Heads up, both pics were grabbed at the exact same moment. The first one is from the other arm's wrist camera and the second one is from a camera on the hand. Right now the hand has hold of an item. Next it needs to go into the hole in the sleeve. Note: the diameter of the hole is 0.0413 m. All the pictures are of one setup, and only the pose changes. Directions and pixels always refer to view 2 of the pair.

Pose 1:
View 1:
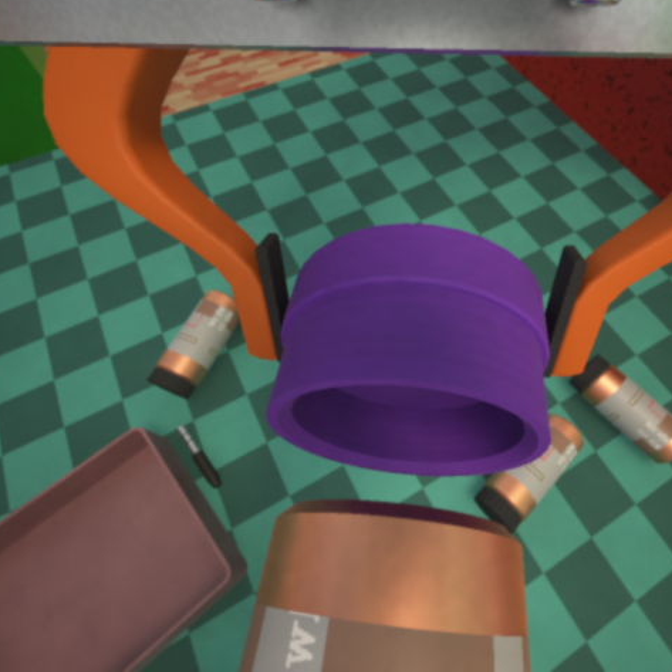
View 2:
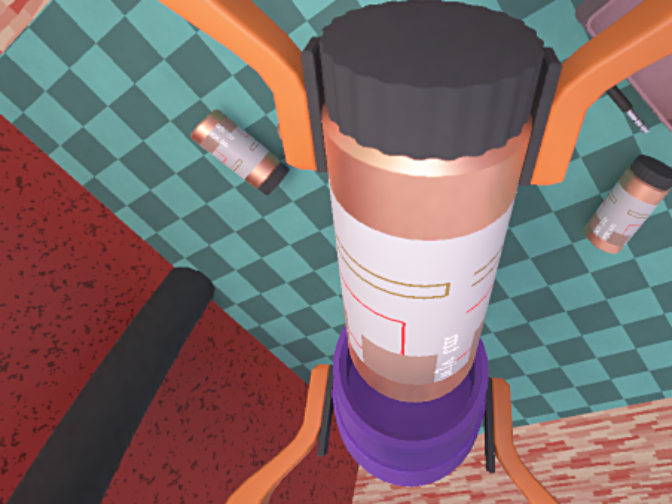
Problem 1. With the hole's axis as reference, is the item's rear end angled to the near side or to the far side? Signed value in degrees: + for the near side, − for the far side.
0

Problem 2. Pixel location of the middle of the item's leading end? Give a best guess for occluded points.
x=412, y=336

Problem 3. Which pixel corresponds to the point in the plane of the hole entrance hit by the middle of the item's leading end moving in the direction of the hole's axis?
x=410, y=358

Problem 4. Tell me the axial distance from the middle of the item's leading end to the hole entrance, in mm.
13.3

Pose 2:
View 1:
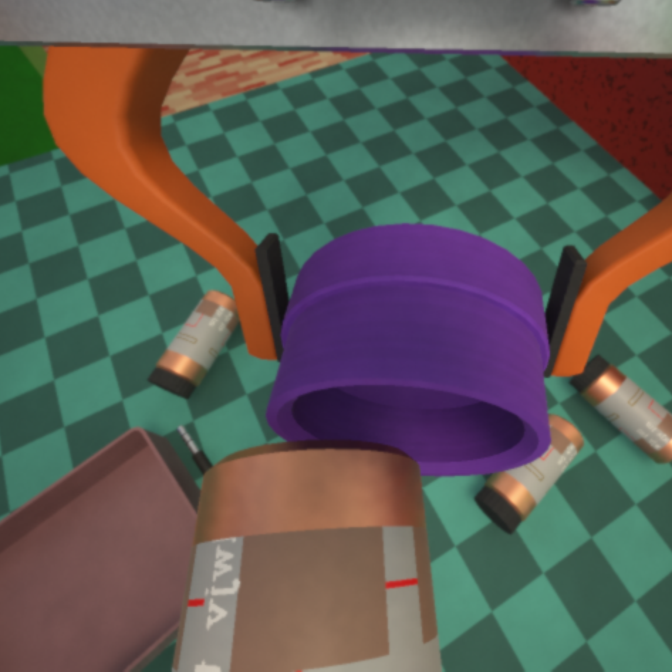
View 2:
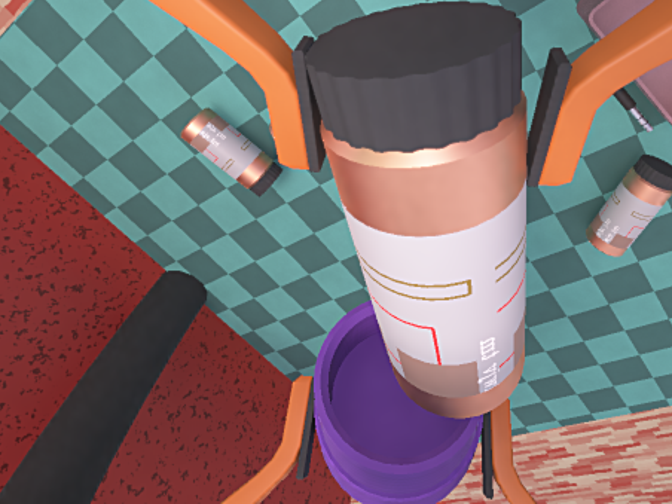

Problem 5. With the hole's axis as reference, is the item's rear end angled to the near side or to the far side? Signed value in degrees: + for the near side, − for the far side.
-2

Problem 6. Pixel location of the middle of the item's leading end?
x=456, y=349

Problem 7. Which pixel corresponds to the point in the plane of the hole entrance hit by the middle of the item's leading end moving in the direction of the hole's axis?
x=454, y=357

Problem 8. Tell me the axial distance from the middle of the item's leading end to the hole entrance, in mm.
4.6

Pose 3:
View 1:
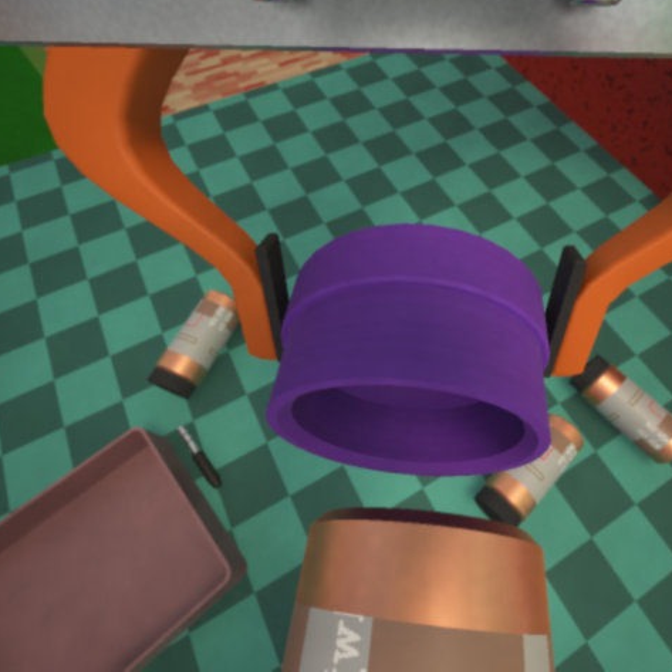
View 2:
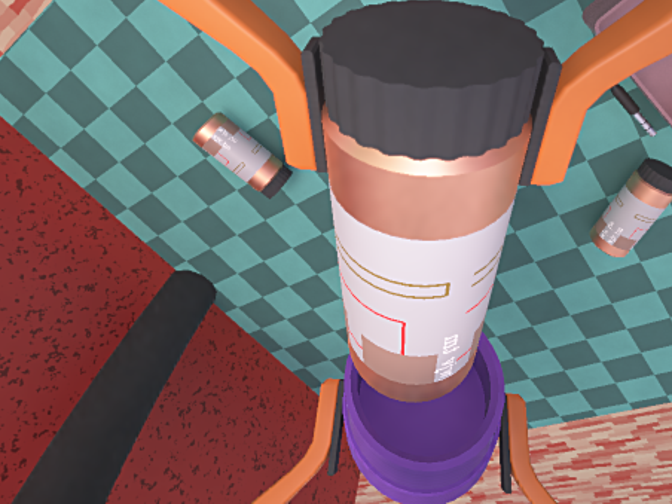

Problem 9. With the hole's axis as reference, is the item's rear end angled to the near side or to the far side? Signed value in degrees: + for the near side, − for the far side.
0

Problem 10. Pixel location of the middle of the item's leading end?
x=412, y=336

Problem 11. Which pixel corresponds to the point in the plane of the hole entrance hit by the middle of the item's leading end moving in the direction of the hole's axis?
x=410, y=357

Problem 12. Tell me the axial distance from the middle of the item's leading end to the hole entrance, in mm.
13.1
